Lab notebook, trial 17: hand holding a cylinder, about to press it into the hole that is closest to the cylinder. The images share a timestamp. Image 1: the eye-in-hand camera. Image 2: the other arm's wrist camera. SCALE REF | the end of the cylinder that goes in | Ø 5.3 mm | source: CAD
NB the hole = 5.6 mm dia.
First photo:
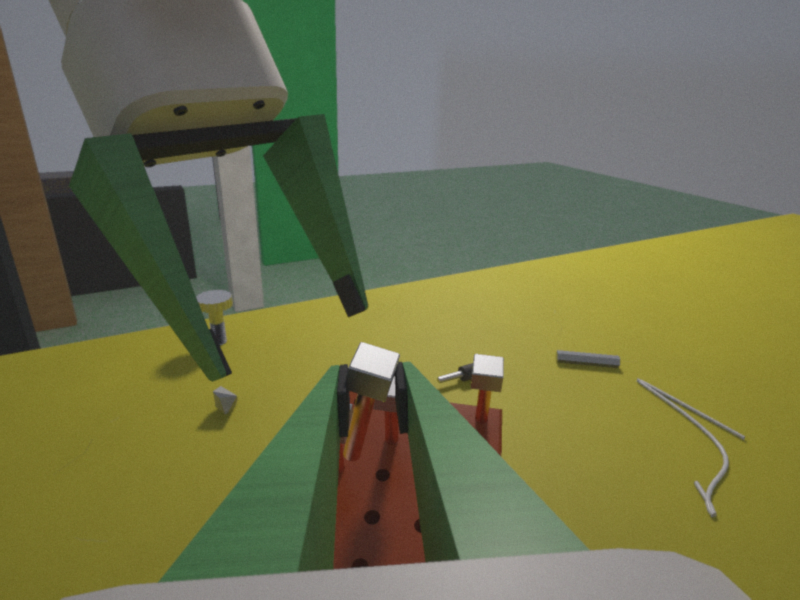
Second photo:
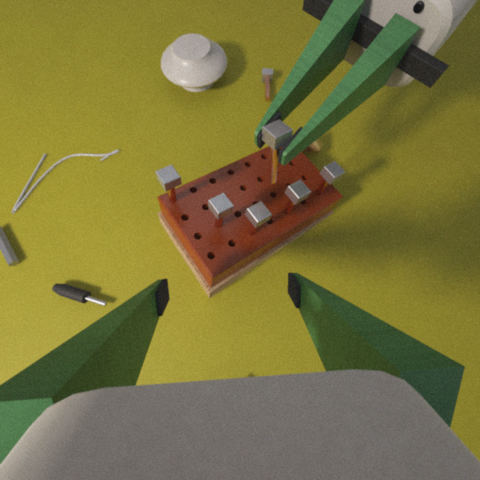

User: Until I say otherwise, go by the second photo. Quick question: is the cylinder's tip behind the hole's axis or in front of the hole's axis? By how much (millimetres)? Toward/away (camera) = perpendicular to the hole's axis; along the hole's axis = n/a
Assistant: 2 mm in front

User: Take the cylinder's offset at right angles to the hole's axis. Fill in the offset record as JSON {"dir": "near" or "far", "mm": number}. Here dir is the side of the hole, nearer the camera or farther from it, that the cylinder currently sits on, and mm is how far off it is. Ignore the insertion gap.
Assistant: {"dir": "near", "mm": 2}

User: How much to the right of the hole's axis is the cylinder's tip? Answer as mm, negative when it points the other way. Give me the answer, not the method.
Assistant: 5

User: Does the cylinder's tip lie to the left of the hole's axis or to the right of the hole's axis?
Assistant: right

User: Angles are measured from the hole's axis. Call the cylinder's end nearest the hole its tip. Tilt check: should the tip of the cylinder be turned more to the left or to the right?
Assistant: left

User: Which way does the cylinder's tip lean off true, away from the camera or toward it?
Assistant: Toward

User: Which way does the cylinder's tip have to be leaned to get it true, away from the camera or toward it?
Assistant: Away
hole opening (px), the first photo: (372, 517)
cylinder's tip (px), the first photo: (351, 454)
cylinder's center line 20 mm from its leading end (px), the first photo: (363, 408)
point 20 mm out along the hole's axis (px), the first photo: (370, 481)
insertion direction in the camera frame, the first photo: [0.00, 0.83, 0.56]
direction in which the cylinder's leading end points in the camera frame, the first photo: [-0.21, 0.82, 0.53]
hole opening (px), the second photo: (256, 204)
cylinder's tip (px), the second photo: (272, 180)
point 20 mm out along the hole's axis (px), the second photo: (261, 188)
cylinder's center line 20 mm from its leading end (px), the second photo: (274, 156)
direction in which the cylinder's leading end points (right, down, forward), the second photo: [0.03, 0.52, 0.85]
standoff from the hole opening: 34 mm
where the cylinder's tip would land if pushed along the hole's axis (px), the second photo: (261, 208)
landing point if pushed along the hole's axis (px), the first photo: (357, 518)
